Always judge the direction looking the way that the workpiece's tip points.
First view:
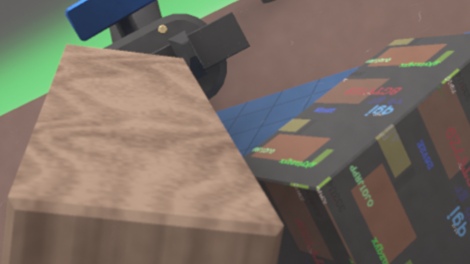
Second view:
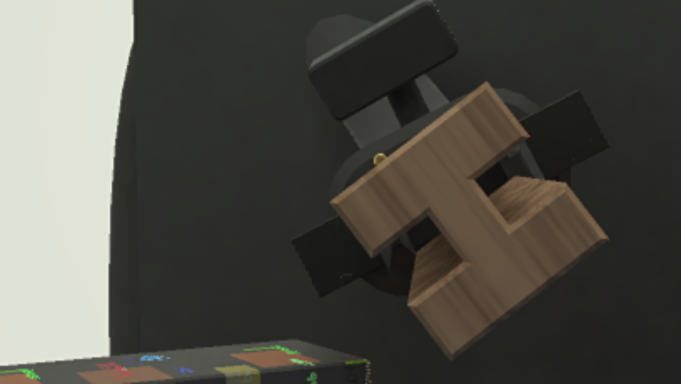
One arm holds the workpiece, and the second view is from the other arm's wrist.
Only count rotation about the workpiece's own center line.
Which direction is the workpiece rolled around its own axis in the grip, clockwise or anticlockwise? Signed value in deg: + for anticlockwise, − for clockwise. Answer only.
-10.1
